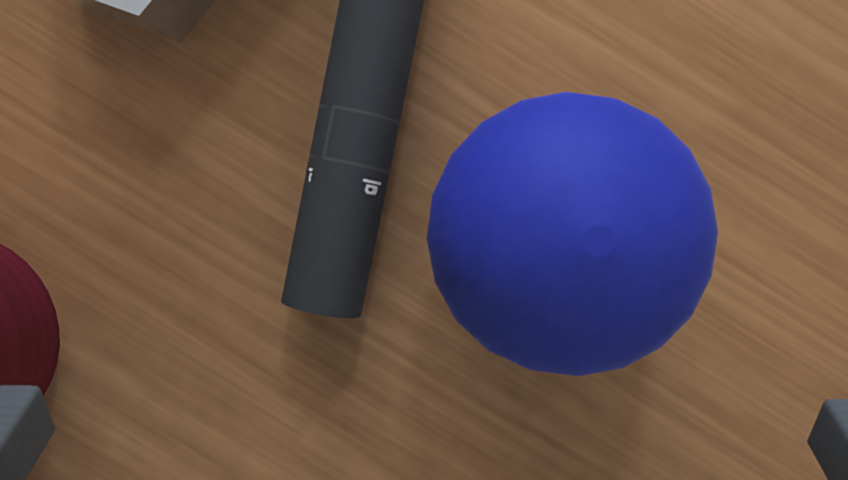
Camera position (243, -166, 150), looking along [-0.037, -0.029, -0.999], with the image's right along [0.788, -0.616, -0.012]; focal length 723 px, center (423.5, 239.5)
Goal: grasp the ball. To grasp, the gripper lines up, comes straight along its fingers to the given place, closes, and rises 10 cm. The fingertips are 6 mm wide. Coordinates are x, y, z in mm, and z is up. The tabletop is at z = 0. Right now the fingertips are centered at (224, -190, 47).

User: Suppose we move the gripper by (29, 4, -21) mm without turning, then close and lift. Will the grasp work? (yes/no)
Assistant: yes

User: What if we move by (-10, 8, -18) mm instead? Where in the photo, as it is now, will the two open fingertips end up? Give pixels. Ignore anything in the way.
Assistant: (26, 378) and (678, 388)

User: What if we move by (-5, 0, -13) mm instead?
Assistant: (71, 401) and (747, 412)
